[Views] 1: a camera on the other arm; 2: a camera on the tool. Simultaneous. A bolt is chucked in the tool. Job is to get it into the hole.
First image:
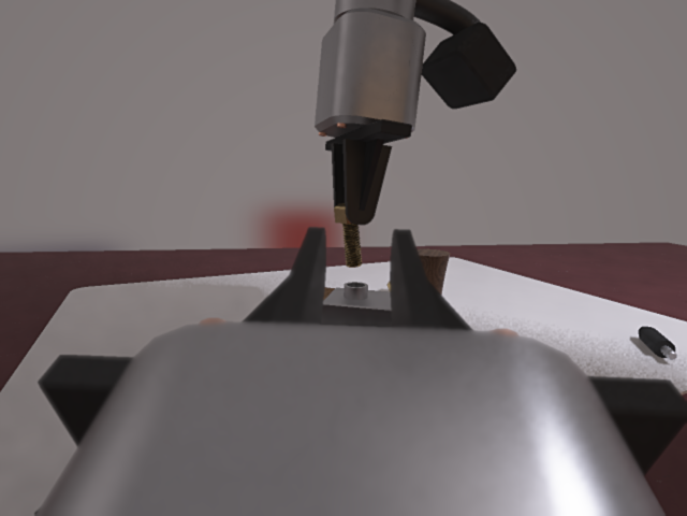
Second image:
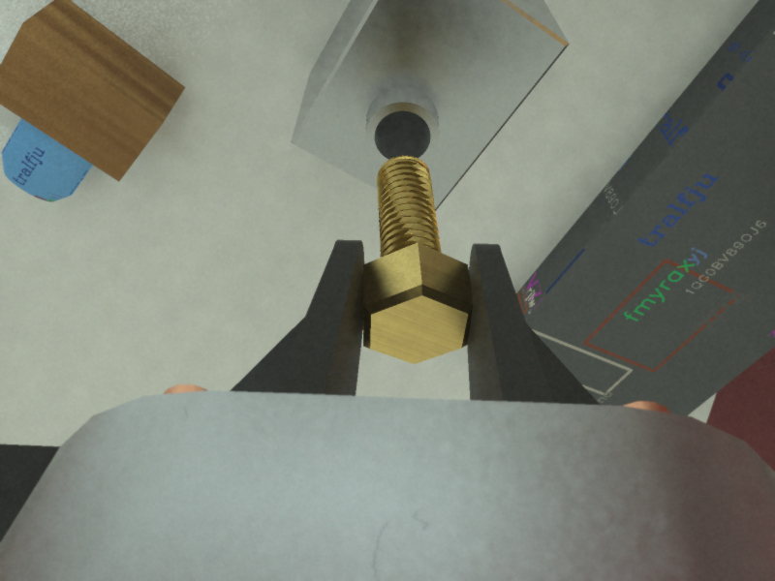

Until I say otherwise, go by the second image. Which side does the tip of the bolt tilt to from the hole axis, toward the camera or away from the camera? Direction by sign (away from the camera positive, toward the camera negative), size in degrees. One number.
-8
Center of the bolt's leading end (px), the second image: (403, 176)

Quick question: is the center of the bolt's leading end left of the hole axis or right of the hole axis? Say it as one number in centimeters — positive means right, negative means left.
0.01
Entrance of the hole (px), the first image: (355, 284)
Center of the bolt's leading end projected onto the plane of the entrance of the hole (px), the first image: (353, 285)
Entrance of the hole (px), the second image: (402, 137)
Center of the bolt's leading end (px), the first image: (354, 265)

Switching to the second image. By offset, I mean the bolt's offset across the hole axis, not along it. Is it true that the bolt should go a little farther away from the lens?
No

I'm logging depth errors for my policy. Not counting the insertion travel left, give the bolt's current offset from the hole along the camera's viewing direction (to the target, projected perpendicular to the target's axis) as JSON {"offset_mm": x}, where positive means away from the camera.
{"offset_mm": 1.6}
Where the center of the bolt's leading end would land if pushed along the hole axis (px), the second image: (403, 145)
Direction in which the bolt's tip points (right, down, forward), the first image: [0.09, 0.95, 0.29]

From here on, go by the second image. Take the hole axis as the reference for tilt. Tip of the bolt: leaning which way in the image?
Left

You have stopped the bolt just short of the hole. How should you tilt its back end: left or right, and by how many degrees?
Left, 3°
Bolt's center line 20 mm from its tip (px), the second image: (410, 253)
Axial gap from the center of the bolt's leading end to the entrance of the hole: 1.22 cm
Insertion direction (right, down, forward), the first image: [-0.02, 0.98, 0.20]
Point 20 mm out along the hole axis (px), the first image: (356, 252)
